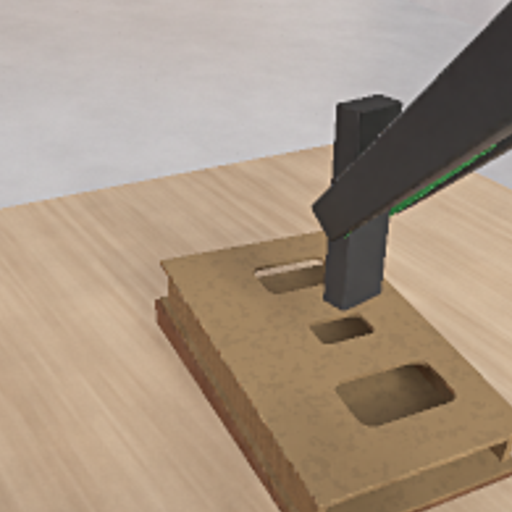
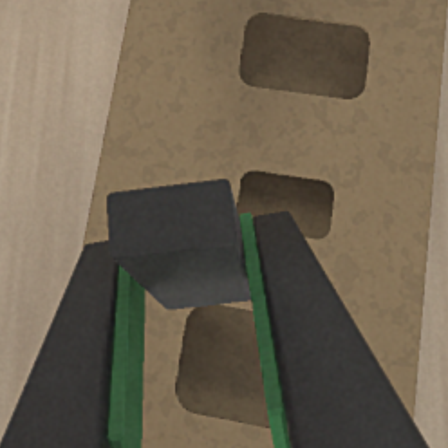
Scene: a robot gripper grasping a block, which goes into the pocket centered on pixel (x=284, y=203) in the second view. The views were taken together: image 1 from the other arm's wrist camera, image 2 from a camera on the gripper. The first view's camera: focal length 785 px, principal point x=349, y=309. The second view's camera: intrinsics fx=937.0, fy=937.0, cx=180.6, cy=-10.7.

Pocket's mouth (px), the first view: x=341, y=327
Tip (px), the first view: x=352, y=297
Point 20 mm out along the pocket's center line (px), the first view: x=349, y=279
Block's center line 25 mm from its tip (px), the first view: x=359, y=220
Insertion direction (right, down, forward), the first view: [-0.12, 0.80, 0.58]
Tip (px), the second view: x=206, y=281
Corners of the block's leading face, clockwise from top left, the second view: x=160, y=262, x=248, y=251, x=254, y=300, x=164, y=310
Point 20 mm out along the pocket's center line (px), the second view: x=282, y=191
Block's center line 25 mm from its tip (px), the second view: x=194, y=259
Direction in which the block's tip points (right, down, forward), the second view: [0.11, 0.42, 0.90]
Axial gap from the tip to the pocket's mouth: 29.1 mm
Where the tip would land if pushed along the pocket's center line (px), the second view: x=220, y=287
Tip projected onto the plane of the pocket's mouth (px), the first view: x=340, y=371

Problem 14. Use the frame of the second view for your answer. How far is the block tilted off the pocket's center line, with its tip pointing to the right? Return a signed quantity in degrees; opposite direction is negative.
-1

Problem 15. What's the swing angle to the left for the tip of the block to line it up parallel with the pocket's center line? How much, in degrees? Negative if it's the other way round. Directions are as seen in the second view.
-1

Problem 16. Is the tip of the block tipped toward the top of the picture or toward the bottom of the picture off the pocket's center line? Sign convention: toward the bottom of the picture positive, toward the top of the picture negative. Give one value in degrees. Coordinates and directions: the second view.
+5

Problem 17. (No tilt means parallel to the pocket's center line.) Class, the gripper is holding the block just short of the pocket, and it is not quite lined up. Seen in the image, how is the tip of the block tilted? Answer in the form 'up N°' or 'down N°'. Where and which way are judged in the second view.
down 5°

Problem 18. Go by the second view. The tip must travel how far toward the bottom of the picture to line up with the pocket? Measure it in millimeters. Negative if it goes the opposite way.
-17.5

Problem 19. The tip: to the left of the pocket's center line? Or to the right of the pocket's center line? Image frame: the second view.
Left

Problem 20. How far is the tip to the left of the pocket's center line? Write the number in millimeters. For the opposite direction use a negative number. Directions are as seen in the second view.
+14.6

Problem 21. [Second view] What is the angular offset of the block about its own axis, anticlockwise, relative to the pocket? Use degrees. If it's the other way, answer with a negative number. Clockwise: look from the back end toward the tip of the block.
+16

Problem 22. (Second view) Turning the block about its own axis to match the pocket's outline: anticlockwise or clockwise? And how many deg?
Clockwise, 16 degrees

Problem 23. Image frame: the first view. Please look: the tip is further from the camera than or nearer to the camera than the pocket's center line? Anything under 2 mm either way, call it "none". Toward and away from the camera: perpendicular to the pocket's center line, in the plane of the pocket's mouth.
Nearer

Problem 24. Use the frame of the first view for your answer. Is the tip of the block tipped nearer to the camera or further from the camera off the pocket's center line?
Nearer
